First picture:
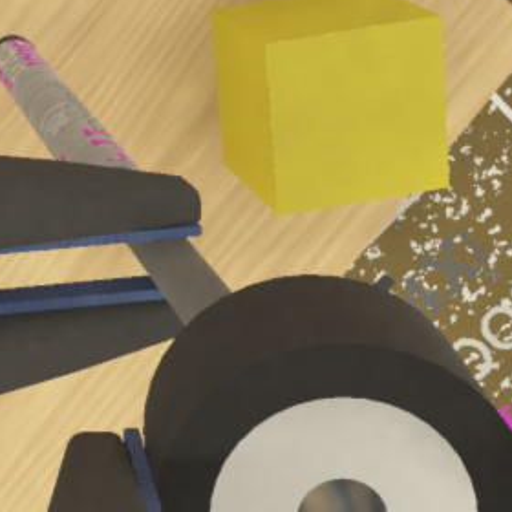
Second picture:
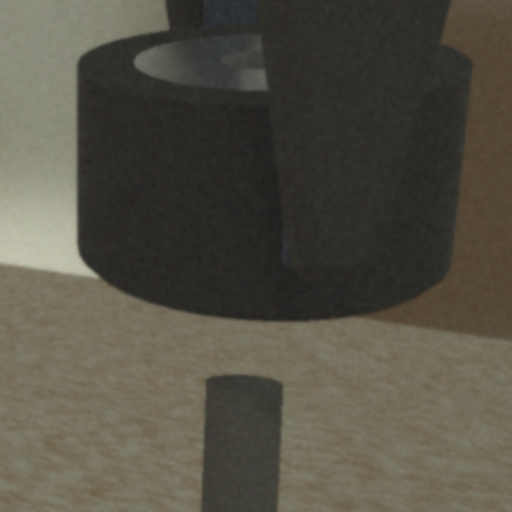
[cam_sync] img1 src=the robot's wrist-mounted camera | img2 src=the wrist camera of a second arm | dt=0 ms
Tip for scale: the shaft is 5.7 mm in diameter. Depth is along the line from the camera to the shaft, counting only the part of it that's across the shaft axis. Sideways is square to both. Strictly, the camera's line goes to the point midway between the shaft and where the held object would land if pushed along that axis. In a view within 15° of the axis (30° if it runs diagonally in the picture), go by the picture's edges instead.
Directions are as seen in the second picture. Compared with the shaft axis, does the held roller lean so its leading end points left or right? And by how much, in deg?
0 degrees

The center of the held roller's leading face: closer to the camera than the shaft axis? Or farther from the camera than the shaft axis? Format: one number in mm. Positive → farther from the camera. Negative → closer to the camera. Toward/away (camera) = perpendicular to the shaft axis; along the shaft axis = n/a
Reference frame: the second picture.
1.3

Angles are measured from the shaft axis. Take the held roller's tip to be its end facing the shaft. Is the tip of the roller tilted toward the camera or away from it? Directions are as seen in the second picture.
away

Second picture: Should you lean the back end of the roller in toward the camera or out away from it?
away
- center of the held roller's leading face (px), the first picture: [306, 426]
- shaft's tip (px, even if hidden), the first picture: [253, 366]
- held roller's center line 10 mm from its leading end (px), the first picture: [329, 486]
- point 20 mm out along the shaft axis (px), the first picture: [347, 485]
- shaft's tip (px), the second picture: [244, 382]
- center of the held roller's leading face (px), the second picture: [257, 255]
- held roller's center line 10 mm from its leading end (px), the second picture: [264, 126]
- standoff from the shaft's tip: 9.5 mm
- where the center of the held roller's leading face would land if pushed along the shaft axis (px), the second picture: [252, 379]
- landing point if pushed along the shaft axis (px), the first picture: [265, 374]
